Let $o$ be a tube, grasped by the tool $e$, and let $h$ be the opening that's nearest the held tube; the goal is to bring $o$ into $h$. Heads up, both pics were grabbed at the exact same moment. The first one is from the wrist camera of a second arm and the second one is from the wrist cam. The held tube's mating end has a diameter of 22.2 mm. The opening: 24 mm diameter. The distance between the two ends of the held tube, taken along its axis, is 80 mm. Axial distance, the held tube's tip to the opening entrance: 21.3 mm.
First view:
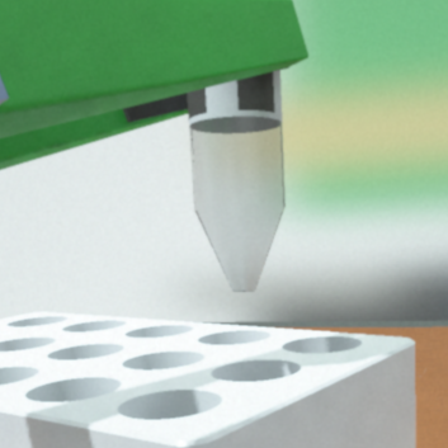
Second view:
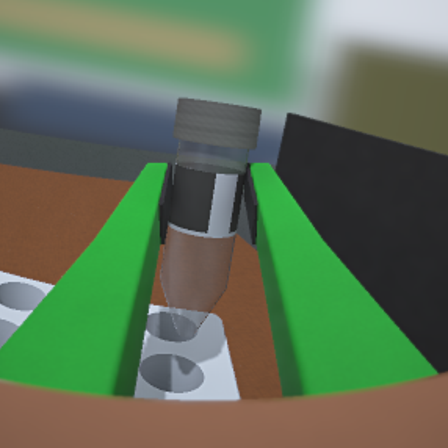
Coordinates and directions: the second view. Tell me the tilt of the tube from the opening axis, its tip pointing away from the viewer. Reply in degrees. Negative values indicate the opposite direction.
-5.0
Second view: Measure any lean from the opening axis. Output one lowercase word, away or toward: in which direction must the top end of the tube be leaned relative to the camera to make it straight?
toward
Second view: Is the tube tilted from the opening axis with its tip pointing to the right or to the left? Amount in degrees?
3.2 deg right
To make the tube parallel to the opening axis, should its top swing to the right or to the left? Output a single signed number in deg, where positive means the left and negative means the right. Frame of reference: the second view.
-3.2
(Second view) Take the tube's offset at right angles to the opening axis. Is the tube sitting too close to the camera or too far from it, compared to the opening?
Too close
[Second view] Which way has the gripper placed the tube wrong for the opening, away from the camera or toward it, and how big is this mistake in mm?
Toward the camera, 4 mm.
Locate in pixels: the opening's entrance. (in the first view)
(256, 370)
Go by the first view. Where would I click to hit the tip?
(243, 291)
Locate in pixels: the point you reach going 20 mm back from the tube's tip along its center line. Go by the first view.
(239, 208)
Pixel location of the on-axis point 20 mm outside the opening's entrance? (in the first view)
(250, 294)
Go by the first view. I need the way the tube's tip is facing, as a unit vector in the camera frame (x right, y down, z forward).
[0.04, 0.98, 0.19]
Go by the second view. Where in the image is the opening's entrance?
(171, 372)
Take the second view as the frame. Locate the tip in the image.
(185, 333)
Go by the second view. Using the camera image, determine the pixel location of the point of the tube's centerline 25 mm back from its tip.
(195, 268)
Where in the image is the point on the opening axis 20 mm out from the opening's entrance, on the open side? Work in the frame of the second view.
(181, 330)
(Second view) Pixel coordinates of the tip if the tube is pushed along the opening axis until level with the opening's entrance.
(174, 379)
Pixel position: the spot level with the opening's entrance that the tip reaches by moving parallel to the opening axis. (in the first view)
(250, 374)
